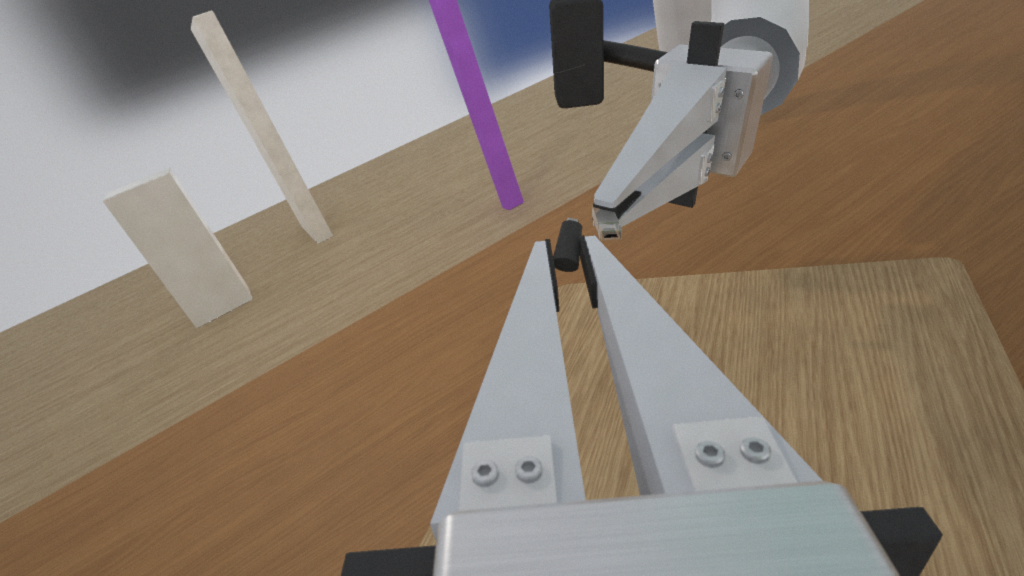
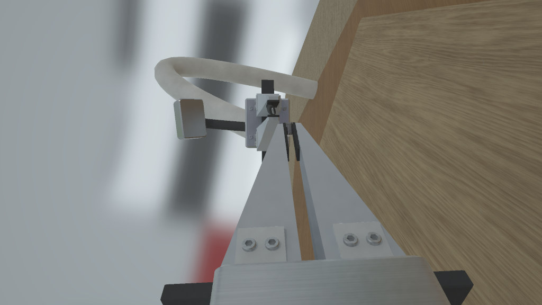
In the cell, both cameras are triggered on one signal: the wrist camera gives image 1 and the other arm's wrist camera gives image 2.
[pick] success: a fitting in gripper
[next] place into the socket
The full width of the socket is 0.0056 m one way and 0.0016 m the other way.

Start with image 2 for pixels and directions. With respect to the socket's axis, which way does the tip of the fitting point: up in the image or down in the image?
down
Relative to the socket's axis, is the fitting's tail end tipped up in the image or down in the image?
up
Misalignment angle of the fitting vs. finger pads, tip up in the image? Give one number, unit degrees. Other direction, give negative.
-11
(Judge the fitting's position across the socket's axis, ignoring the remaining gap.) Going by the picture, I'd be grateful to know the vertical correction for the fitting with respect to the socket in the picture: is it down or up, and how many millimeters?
Down, 14 mm
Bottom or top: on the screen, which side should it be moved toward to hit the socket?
bottom
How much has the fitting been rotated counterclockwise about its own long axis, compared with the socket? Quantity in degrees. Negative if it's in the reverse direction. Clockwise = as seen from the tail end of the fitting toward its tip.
-9
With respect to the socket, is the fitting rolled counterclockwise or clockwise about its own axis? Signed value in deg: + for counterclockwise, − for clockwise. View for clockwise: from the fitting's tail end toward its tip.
-9
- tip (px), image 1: (573, 219)
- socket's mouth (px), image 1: (611, 235)
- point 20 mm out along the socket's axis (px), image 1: (620, 262)
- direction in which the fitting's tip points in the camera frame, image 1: [0.17, -0.55, 0.81]
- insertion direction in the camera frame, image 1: [-0.02, -0.56, 0.83]
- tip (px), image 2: (273, 111)
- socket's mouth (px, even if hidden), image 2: (285, 131)
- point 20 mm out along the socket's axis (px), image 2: (283, 132)
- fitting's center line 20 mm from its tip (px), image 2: (271, 109)
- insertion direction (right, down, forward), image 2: [0.05, 0.01, -1.00]
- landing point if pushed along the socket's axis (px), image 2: (273, 111)
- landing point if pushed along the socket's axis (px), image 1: (572, 218)
